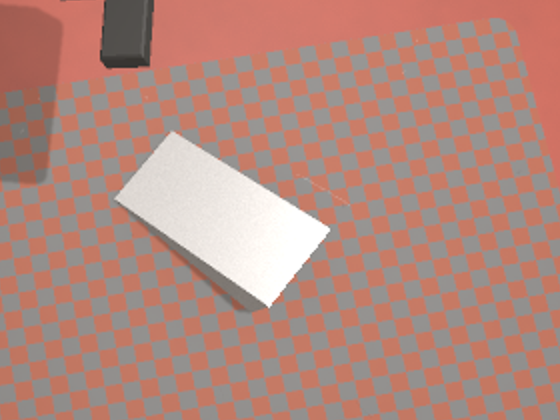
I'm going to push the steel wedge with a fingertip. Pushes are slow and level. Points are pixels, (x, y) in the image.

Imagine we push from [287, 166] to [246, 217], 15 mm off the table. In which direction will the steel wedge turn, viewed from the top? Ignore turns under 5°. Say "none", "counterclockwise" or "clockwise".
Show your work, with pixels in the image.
In the image, it goes mostly down.
The center of mass is at [234, 232].
The push's line passes through the center of mass.
Pushing down, through the center of mass, slides it with almost no turn.
Answer: none
